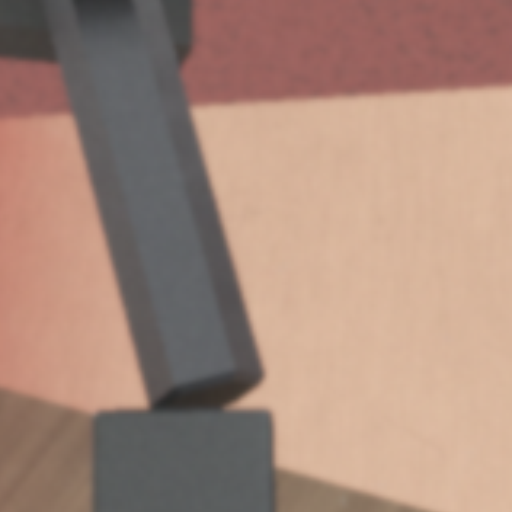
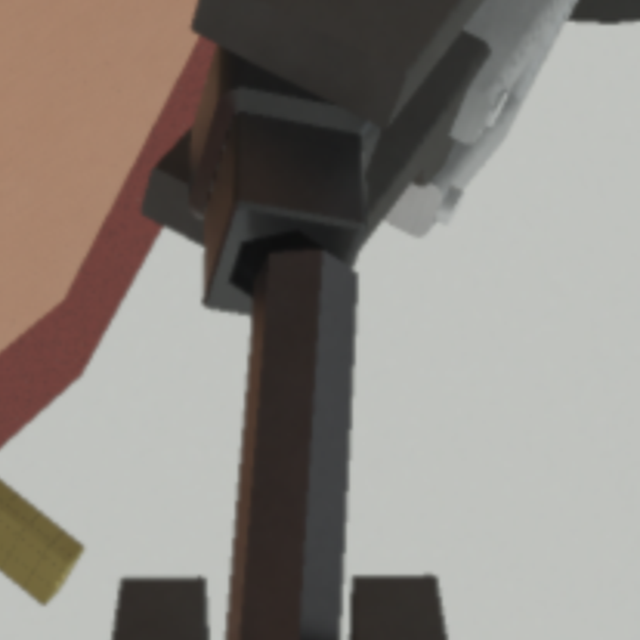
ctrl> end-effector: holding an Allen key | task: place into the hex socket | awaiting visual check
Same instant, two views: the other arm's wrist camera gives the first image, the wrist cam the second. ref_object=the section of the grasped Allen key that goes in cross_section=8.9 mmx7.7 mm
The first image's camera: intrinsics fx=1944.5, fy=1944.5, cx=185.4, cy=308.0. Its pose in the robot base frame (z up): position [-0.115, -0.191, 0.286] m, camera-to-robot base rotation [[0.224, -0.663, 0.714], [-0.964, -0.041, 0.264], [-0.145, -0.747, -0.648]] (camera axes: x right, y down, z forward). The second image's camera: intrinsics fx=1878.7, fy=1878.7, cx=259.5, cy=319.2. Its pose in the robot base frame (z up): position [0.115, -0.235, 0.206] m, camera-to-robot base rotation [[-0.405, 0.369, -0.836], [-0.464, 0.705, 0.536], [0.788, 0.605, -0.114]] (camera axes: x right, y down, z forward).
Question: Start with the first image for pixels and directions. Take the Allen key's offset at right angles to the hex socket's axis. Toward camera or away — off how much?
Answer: 1.5 mm toward the camera.

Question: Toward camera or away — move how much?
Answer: 1.5 mm away from the camera.

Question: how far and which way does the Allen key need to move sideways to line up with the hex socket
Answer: 2.0 mm left

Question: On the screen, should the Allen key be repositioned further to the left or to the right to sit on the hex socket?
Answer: It should be repositioned further to the left.

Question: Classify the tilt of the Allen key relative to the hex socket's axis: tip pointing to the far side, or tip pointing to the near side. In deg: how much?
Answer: 0.5° to the near side

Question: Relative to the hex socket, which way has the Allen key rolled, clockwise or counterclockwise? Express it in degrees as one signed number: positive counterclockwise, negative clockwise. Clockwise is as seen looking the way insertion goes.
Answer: -3.4

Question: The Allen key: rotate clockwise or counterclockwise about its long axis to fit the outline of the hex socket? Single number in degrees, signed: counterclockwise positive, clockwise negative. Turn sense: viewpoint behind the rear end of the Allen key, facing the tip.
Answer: +3.4

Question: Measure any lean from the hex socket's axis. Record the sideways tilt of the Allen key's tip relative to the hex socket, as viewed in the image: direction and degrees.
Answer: Right, 13.7°
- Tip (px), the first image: (209, 398)
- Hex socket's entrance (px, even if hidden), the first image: (182, 427)
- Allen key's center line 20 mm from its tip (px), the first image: (142, 153)
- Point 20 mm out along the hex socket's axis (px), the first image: (179, 173)
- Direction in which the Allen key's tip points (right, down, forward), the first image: [0.25, 0.92, -0.31]
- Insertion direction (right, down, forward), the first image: [0.01, 0.95, -0.31]
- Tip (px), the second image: (306, 271)
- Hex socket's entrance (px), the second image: (283, 270)
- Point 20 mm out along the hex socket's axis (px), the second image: (285, 453)
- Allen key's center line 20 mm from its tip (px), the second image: (292, 489)
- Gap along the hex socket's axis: 1.7 mm
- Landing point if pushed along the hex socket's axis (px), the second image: (306, 257)
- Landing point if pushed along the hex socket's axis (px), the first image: (209, 421)
